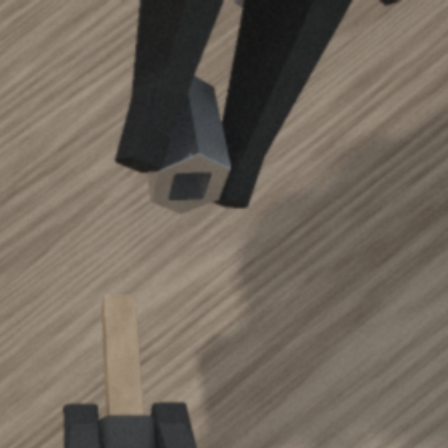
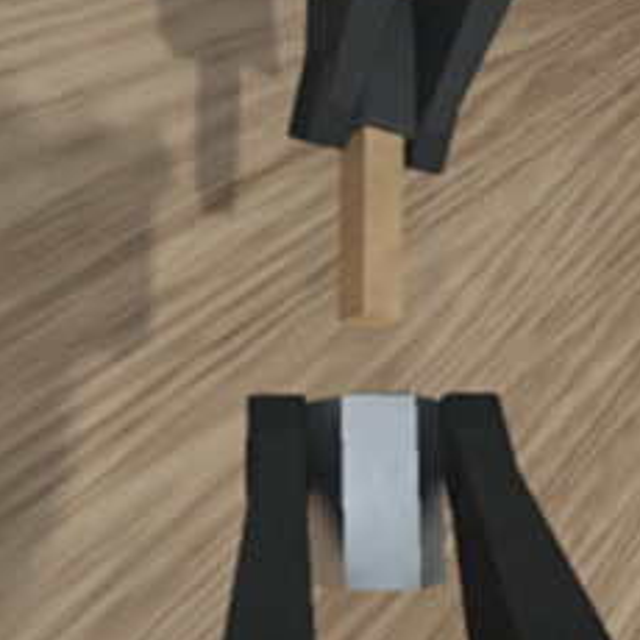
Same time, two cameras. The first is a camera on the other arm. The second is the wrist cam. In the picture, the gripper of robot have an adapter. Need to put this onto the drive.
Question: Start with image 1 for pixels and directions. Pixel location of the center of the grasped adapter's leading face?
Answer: [189, 186]

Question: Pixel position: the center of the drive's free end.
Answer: [118, 303]

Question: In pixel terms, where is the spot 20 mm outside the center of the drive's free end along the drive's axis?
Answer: [114, 247]

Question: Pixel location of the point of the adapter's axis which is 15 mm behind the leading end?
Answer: [182, 143]

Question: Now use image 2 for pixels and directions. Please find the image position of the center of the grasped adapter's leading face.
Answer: [372, 399]

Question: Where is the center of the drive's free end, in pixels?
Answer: [369, 321]

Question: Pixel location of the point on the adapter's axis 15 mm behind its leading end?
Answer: [374, 493]

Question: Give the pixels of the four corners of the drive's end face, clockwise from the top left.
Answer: [336, 322], [363, 314], [403, 320], [375, 328]

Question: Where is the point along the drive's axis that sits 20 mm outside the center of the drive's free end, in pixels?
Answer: [369, 422]

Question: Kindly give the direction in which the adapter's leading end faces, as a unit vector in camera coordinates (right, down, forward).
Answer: [-0.01, -0.99, 0.12]

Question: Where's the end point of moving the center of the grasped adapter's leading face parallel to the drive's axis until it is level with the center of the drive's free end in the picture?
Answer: [373, 281]

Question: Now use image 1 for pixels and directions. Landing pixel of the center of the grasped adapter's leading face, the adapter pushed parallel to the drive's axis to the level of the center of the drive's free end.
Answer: [196, 247]

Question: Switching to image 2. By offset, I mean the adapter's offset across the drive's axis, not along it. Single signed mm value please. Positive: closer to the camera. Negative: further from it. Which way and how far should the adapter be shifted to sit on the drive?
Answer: -31

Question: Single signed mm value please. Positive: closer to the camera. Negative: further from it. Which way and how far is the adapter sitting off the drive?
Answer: 31

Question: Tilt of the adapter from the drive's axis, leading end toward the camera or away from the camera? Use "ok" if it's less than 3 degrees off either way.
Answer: ok

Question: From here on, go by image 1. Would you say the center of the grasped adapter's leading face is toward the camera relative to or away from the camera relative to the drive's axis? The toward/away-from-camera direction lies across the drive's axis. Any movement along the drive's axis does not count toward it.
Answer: Toward

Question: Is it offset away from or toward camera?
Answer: Toward

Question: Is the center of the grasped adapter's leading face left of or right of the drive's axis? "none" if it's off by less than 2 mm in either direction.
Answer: Right
